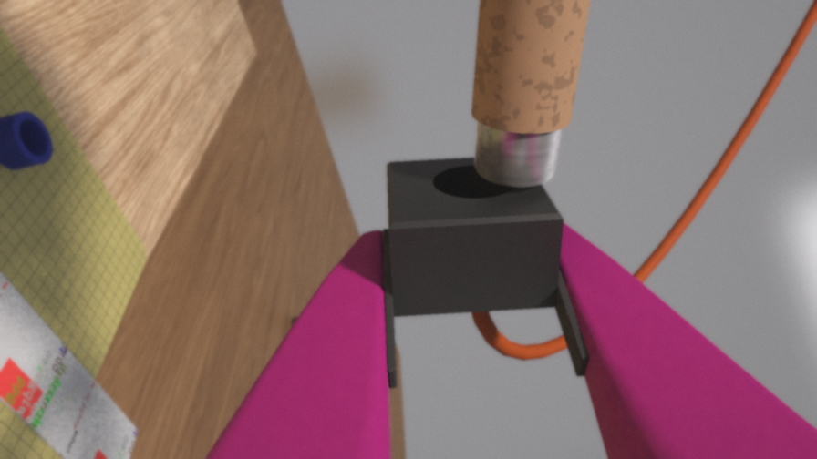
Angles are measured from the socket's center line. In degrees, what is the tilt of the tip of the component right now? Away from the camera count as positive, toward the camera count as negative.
+3°
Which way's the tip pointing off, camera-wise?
Away from the camera.
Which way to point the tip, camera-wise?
Toward the camera.
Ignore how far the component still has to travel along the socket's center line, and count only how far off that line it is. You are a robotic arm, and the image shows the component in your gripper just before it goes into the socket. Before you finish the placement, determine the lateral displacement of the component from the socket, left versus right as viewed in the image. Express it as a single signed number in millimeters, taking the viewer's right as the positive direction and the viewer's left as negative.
+6 mm
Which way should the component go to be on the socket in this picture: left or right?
left
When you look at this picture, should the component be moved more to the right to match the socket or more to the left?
left
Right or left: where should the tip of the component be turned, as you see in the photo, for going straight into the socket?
right
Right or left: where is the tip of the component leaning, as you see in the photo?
left
